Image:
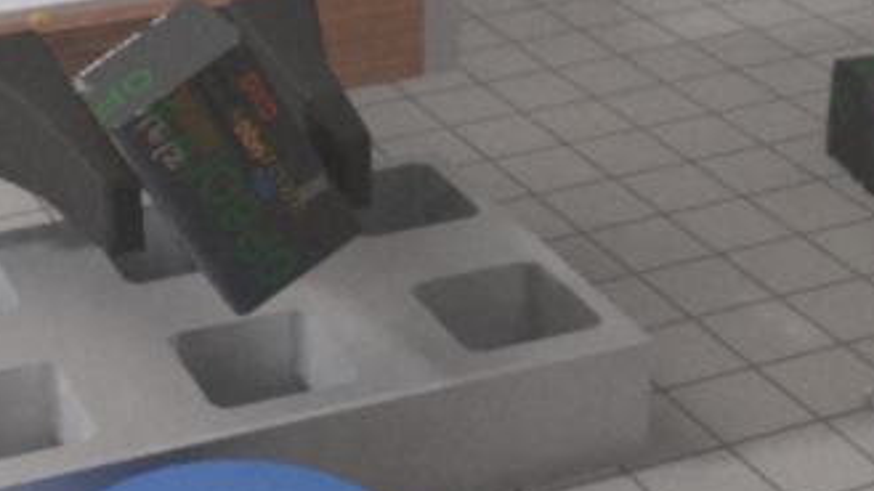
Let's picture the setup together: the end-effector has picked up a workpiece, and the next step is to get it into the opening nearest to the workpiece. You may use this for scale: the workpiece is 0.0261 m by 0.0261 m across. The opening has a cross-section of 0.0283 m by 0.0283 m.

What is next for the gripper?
Tilt the workpiece's back end 27 deg right and 7 deg farther from the camera, pivoting on its tip. Shift the workpiece 3.1 mm left and 6.4 mm farther from the camera. Then slide it straight in.

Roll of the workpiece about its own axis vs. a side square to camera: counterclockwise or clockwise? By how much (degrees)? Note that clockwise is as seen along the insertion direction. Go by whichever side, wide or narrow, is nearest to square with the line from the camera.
5 deg counterclockwise

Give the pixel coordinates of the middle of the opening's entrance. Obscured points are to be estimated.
[261, 357]

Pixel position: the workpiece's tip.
[276, 246]

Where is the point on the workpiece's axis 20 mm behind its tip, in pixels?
[220, 160]

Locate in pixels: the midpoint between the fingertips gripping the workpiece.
[243, 196]

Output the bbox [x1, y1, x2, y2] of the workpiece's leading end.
[192, 176, 367, 321]

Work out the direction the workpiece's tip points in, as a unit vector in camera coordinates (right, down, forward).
[0.50, 0.75, 0.44]

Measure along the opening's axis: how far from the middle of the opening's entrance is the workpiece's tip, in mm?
25.9 mm

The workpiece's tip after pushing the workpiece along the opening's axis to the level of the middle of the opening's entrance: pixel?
[279, 375]

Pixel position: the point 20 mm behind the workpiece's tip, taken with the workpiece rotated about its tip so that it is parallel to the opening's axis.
[274, 141]
